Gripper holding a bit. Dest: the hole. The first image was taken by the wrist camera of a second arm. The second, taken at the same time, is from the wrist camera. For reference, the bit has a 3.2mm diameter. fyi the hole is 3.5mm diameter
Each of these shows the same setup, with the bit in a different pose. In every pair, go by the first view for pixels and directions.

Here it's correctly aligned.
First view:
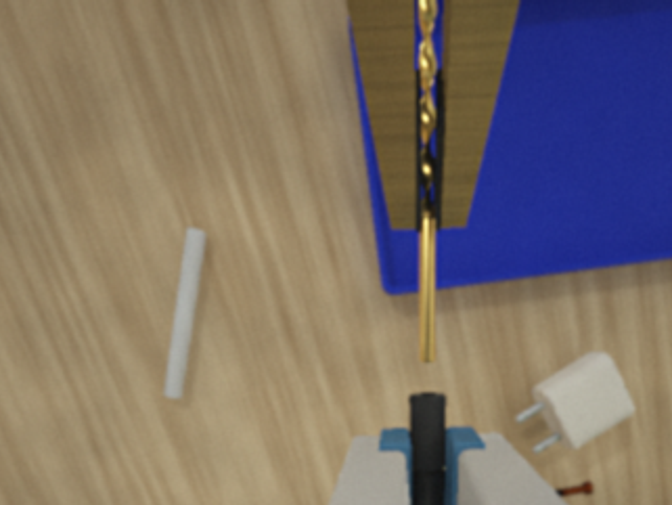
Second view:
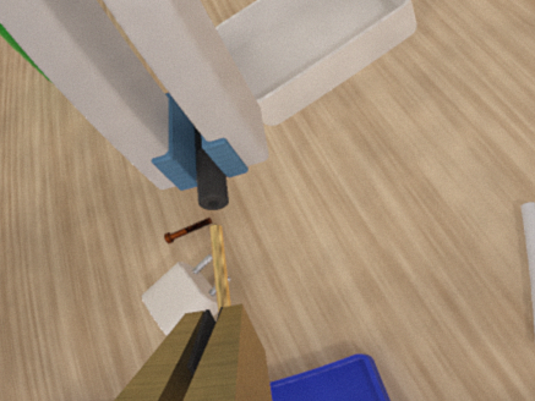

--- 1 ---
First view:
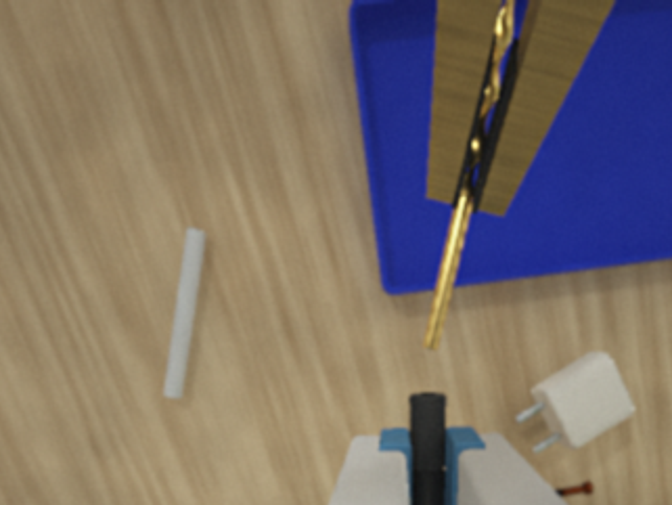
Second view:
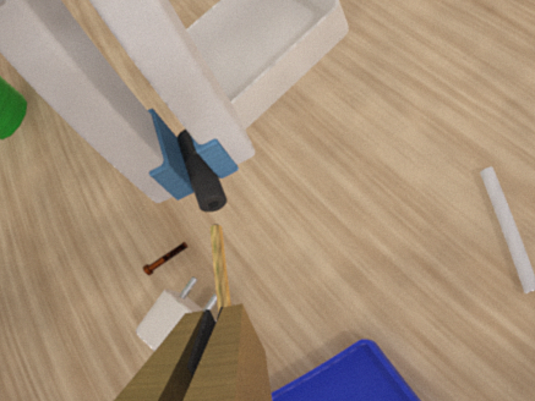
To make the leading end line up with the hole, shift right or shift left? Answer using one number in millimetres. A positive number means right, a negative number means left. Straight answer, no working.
-0.5
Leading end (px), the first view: x=430, y=348
